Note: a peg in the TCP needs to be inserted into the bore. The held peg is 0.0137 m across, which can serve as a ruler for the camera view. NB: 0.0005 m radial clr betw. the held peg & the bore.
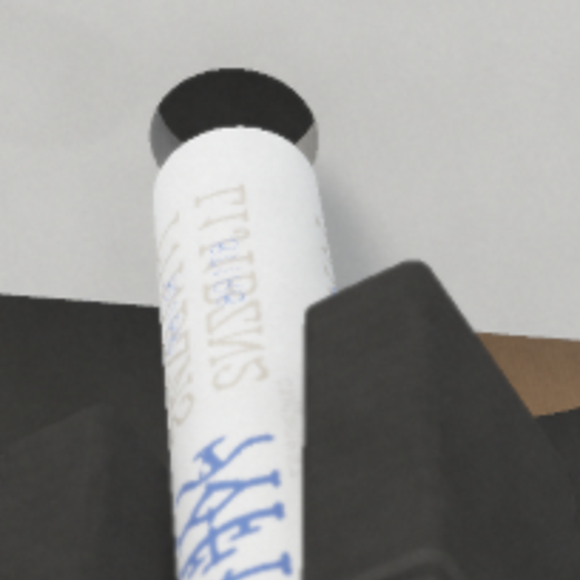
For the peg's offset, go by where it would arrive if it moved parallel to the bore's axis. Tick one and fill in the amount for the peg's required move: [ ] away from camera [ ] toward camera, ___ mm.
Away from camera, 0.8 mm
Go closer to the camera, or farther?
Farther.
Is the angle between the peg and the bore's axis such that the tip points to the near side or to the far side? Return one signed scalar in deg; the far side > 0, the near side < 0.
3
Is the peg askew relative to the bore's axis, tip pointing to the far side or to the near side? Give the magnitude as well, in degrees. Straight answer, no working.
3° to the far side
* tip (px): [235, 197]
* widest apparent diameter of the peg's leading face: 165 px
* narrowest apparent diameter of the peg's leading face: 136 px
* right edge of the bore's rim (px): [318, 146]
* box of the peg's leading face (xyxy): [153, 127, 317, 264]
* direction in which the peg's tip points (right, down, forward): [-0.11, -0.55, 0.83]
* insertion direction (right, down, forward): [0.00, -0.59, 0.81]
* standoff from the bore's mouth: 9.6 mm
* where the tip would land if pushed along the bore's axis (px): [240, 131]
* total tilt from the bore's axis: 7°
